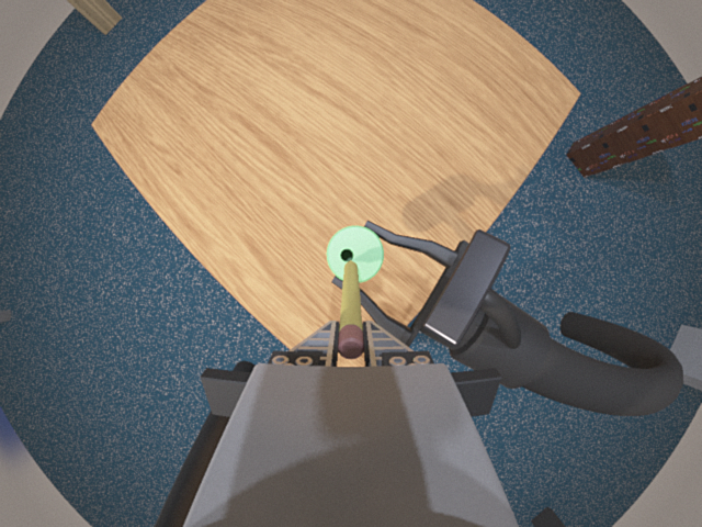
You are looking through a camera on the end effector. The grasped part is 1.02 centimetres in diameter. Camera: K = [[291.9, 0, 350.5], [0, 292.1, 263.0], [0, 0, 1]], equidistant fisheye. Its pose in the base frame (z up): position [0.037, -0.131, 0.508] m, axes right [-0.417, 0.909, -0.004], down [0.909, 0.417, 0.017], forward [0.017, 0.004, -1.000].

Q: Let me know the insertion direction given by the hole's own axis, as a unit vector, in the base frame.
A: [0.00, -0.02, -1.00]
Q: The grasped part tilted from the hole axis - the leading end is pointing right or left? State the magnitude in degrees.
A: 0.8° right
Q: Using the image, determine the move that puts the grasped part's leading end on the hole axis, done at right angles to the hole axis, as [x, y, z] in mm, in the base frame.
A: [-2.6, -4.8, 0.1]
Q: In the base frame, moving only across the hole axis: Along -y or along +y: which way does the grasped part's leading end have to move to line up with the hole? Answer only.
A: -y
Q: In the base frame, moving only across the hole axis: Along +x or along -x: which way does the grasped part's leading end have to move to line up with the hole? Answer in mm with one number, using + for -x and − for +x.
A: 2.6
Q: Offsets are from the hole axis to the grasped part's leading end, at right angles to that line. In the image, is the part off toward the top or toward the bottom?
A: Bottom
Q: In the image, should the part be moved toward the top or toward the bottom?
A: Top
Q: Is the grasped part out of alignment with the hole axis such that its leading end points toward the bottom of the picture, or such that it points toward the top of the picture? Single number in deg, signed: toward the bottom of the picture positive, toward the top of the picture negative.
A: -13.9
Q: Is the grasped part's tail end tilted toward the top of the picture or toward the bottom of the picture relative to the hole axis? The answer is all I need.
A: down
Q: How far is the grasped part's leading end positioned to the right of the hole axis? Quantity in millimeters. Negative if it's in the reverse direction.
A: 3.3
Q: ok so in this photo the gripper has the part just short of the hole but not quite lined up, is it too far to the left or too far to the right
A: too far to the right
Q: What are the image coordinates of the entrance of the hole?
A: x=346, y=255
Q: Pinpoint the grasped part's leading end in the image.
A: x=350, y=260
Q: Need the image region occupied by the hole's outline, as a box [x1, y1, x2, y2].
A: [340, 248, 353, 262]
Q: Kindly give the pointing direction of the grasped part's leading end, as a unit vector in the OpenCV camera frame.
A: [0.00, -0.27, 0.96]
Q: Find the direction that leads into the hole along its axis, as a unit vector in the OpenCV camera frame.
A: [-0.01, -0.03, 1.00]
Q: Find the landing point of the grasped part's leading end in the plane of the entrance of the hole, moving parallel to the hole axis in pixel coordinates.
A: x=350, y=260
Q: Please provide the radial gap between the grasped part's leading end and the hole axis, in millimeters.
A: 5.5
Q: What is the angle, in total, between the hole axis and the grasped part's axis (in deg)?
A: 13.9
